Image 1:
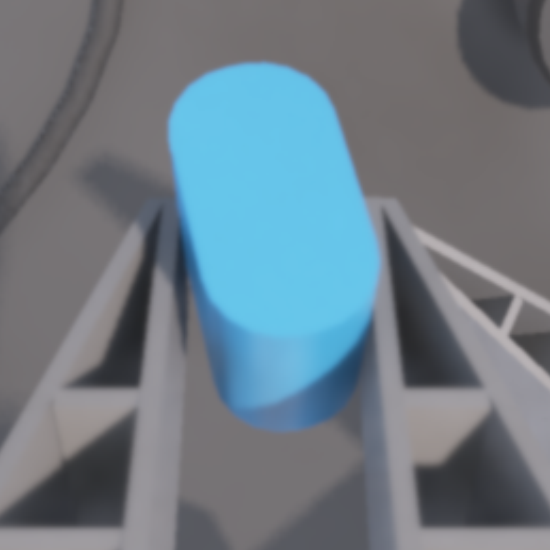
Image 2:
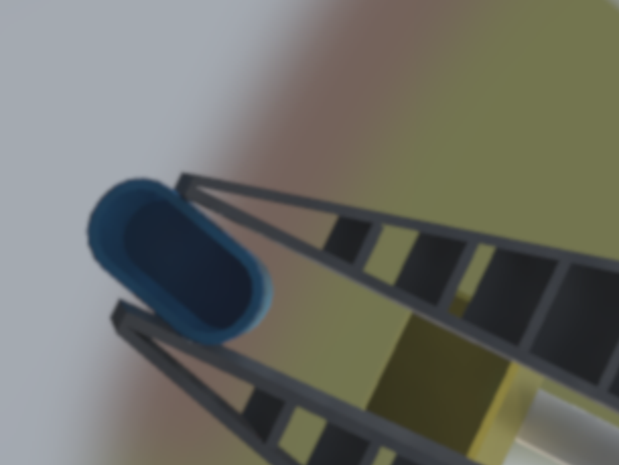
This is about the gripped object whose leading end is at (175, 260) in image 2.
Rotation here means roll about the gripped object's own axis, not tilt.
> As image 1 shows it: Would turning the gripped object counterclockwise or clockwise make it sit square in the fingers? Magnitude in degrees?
clockwise, 13°
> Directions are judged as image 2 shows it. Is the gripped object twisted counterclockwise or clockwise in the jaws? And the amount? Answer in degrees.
clockwise, 13°
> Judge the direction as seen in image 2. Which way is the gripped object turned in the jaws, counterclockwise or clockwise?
clockwise
